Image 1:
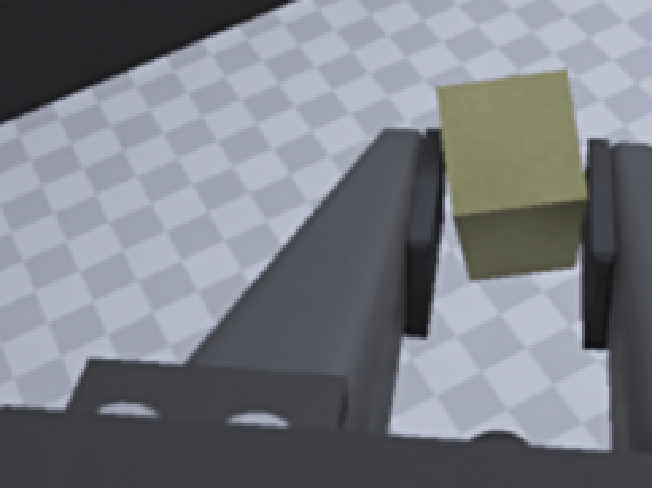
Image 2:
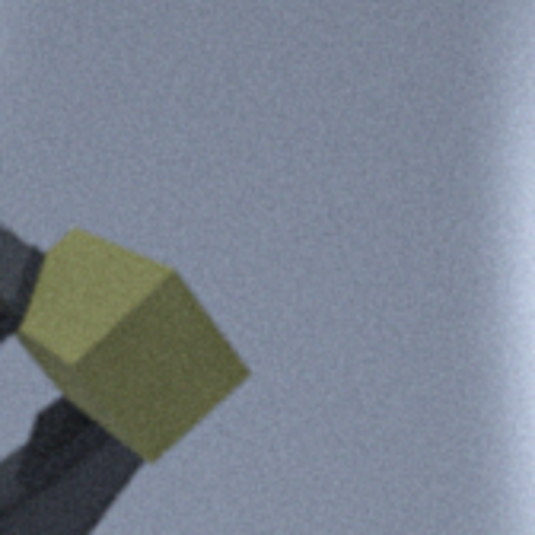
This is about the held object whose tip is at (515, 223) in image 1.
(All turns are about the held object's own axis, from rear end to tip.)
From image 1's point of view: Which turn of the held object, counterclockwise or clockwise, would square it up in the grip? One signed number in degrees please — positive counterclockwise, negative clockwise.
-11
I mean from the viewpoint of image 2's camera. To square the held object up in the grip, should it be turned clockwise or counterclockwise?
counterclockwise
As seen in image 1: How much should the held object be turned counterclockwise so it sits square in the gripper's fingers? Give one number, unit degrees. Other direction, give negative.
-11
